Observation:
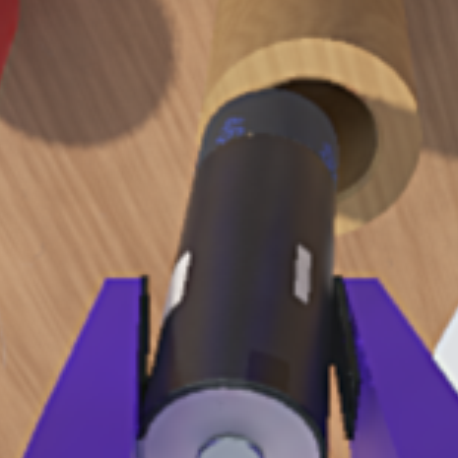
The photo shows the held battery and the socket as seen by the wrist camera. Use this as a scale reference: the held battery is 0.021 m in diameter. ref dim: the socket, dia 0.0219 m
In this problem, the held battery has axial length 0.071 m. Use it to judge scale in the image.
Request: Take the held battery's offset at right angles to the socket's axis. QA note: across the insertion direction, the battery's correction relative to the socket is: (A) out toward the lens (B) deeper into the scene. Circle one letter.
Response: B
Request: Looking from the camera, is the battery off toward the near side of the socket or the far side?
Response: Near side
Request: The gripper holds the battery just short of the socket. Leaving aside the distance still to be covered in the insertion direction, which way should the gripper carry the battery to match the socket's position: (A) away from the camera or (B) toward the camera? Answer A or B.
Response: A
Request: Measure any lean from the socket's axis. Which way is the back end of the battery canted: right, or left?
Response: It's canted left.
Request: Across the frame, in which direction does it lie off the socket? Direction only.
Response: left
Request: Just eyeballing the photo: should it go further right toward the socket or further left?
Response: It should go further right.
